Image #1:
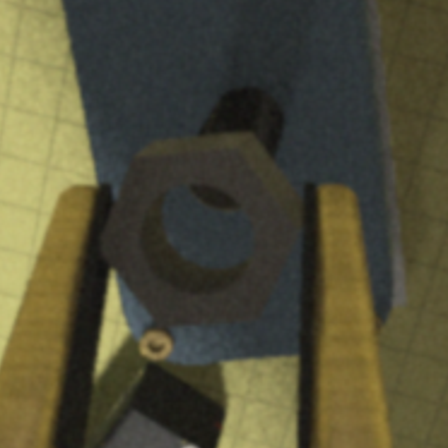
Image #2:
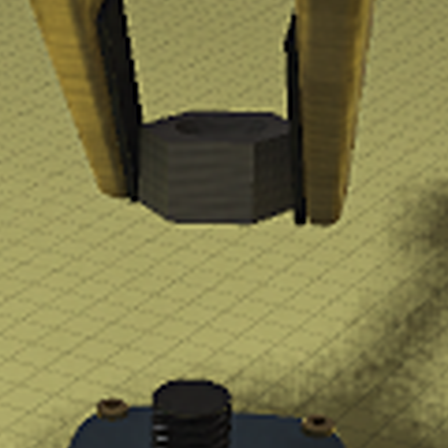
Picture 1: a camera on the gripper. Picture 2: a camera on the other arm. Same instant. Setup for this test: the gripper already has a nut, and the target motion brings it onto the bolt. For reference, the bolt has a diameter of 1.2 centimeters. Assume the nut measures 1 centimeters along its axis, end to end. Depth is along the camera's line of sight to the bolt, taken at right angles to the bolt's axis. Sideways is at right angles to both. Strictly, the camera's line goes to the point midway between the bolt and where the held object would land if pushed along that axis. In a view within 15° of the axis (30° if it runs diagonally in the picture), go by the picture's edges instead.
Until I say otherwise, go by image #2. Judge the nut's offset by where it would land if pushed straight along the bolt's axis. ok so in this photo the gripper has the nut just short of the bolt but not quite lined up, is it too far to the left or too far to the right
too far to the right

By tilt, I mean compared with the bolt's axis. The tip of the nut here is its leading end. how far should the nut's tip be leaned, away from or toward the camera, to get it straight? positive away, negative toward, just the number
+6.2°

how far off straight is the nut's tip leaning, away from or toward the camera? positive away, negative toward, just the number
-6.2°

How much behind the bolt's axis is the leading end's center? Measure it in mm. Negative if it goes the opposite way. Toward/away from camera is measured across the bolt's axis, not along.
2

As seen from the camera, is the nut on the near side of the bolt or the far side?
far
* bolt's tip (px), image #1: (225, 173)
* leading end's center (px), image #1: (214, 217)
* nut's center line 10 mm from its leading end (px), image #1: (197, 239)
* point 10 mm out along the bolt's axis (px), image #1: (215, 196)
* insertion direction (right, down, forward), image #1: [0.03, -0.35, 0.93]
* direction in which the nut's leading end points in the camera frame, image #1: [0.08, -0.26, 0.96]
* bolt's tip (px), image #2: (191, 395)
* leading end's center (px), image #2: (219, 206)
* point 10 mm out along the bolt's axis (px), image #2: (193, 328)
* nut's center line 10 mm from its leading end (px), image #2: (221, 127)
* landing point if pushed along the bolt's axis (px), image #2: (213, 388)
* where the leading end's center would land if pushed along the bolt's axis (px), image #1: (241, 152)
